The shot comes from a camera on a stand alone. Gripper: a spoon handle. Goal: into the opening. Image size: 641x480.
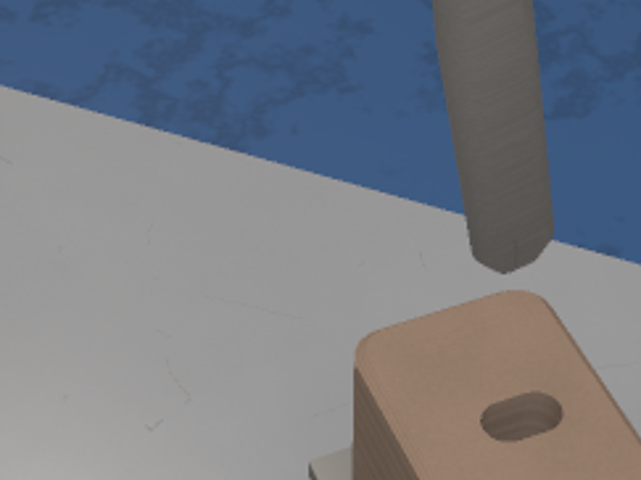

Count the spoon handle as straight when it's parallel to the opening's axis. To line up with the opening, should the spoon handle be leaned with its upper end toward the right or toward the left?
Its upper end should be leaned toward the right.
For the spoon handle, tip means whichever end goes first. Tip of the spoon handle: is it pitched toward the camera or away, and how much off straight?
Away, 6°
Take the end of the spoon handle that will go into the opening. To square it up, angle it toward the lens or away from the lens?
Toward the lens
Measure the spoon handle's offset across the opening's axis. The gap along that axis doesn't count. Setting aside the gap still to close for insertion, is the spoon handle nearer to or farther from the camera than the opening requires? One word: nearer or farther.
farther
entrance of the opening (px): (521, 416)
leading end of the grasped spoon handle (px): (515, 257)
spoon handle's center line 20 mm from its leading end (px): (502, 160)
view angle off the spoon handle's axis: 41 degrees
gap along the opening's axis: 27.1 mm
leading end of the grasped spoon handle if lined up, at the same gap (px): (541, 296)
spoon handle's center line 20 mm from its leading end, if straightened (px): (530, 150)
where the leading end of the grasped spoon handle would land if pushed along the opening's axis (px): (498, 379)
